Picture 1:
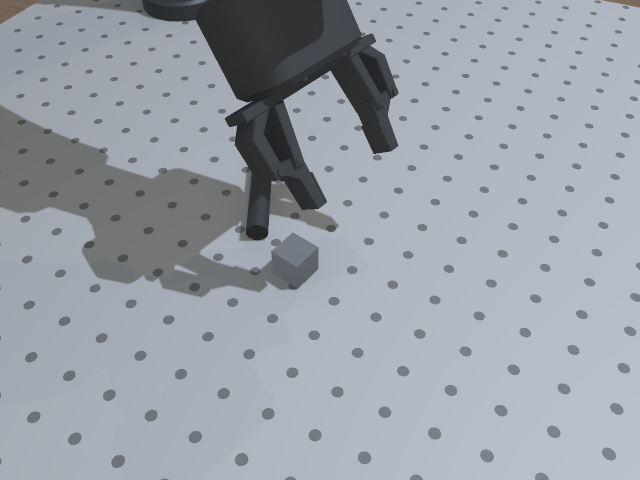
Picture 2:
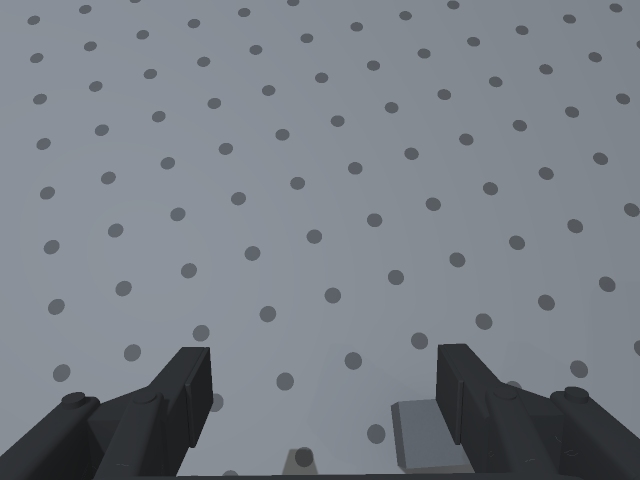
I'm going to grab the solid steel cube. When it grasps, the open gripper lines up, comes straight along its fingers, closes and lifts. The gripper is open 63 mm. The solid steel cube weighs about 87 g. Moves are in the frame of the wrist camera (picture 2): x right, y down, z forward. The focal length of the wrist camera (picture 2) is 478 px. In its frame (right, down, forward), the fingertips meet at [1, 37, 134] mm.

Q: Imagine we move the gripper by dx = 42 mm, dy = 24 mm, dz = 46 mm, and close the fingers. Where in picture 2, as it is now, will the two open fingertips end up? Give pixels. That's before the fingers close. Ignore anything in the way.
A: [351, 403] and [519, 401]

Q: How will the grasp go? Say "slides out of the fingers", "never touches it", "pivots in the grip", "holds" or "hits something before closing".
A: holds
